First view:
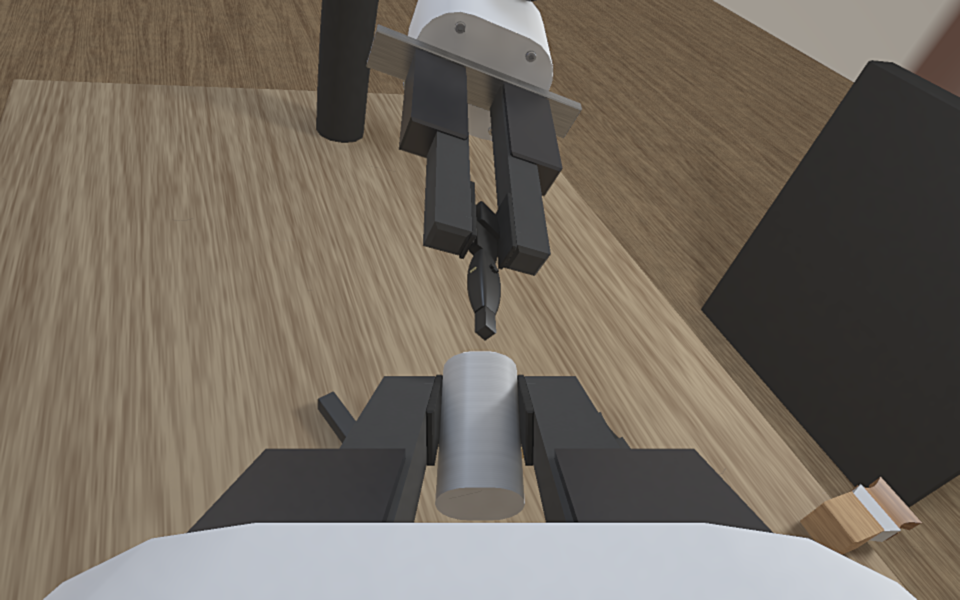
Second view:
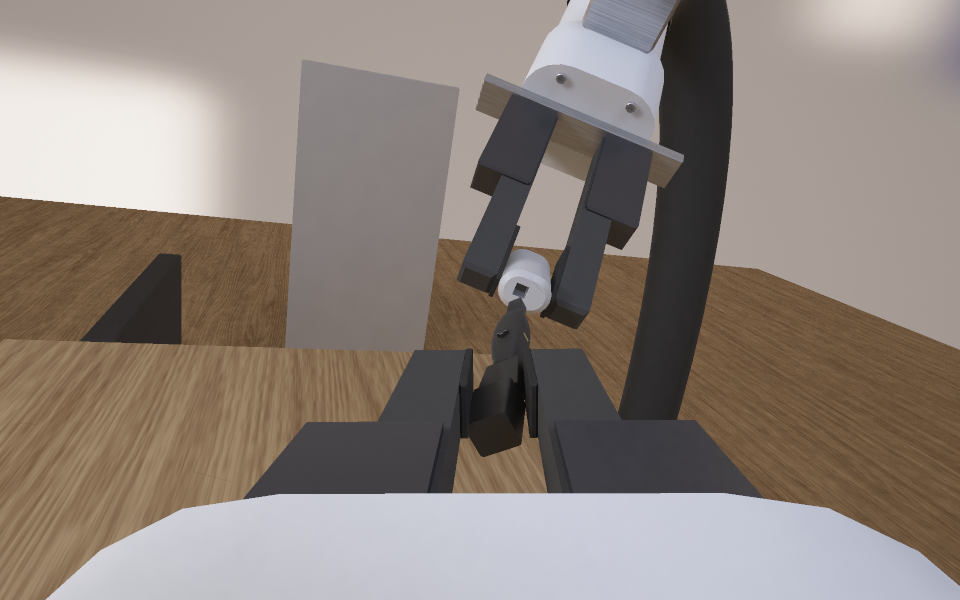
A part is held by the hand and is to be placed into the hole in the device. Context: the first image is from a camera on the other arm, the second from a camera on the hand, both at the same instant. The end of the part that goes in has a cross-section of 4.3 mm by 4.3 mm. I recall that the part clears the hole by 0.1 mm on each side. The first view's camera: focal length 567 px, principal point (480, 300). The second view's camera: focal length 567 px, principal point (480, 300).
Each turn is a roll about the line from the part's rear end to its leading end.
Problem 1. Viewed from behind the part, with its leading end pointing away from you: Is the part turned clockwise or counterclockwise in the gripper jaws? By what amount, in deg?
26 deg counterclockwise

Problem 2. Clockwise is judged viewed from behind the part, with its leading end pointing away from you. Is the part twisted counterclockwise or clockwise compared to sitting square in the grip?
Counterclockwise

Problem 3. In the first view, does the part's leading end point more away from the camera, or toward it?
Toward
